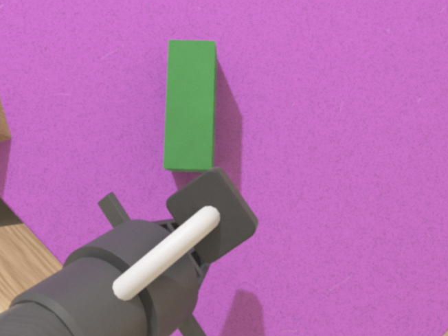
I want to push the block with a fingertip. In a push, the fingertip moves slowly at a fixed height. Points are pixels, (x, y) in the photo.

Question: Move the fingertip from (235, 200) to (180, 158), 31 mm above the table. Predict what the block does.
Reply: It slides, and turns clockwise by about 15° (seen from above).
